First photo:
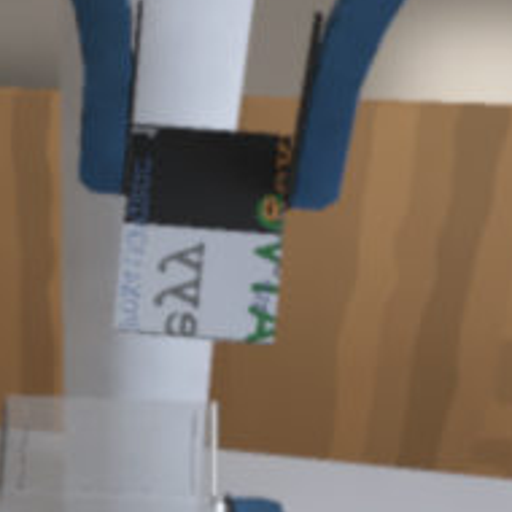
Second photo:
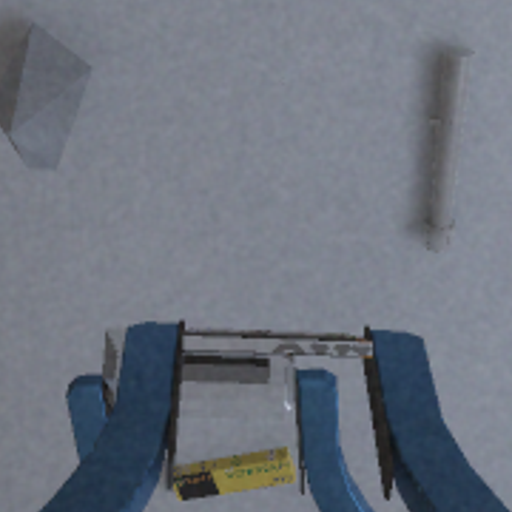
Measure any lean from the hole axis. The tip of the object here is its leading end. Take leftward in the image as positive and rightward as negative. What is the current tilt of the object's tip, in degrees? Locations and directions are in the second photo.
2°
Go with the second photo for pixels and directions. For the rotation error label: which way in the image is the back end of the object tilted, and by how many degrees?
Right, 2°
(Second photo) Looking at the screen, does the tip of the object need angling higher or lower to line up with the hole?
Lower
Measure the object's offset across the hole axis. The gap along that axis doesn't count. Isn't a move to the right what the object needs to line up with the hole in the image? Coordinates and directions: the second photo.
No
